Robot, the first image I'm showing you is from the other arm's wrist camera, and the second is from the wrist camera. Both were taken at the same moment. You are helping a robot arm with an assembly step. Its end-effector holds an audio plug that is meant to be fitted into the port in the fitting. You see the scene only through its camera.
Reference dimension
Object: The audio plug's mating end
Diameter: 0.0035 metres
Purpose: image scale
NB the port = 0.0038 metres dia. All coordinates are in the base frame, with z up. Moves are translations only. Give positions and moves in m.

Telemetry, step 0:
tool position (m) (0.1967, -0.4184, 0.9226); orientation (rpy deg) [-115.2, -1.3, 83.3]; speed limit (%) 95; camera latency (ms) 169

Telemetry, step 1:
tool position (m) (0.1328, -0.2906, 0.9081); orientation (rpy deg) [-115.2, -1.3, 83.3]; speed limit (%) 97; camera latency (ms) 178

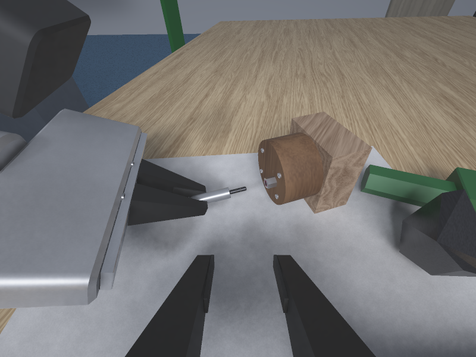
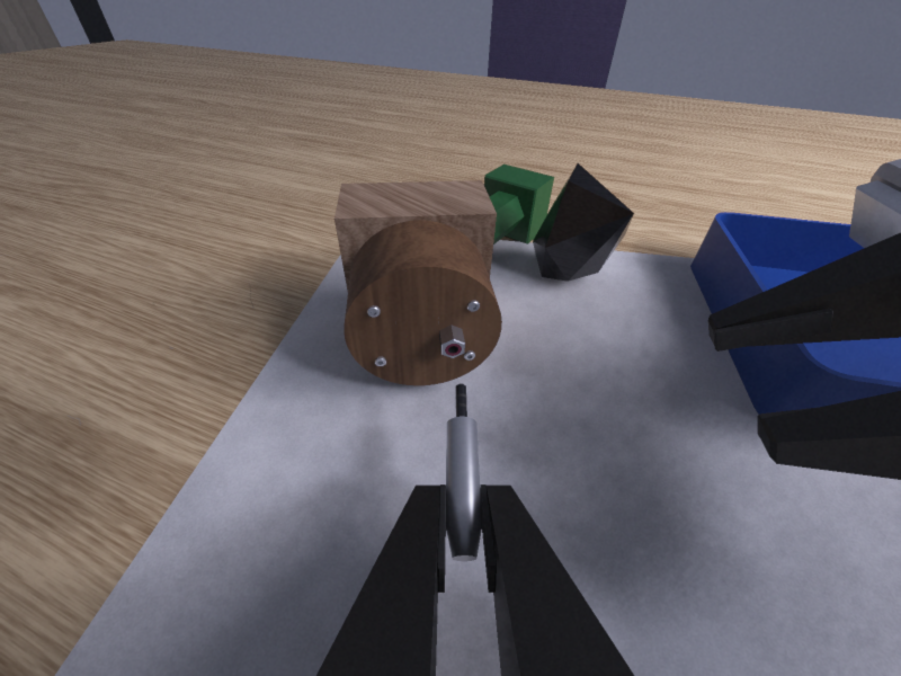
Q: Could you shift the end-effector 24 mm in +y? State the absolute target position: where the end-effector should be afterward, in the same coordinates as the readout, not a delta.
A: (0.1328, -0.2666, 0.9081)
